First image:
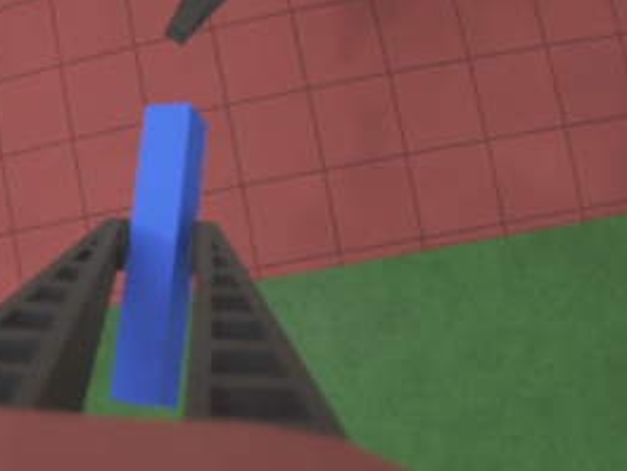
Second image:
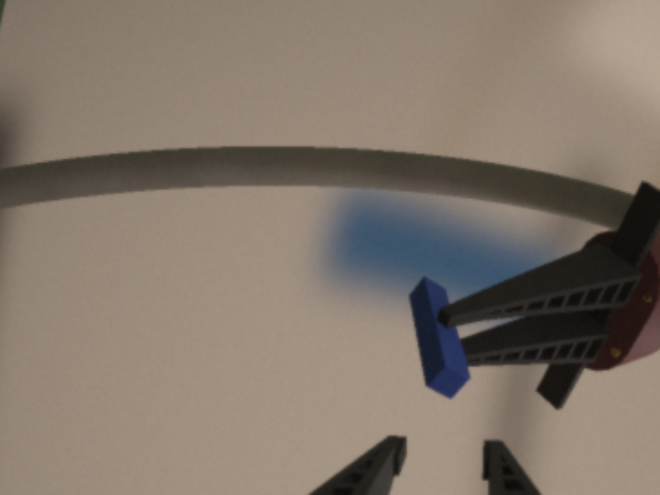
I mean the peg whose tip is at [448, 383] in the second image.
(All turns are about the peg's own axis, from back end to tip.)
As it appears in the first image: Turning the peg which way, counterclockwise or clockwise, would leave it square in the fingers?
Clockwise
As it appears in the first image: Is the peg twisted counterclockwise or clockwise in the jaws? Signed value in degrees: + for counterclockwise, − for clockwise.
20
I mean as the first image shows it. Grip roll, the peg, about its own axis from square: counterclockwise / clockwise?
Counterclockwise
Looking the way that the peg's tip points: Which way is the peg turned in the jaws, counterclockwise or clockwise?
Counterclockwise
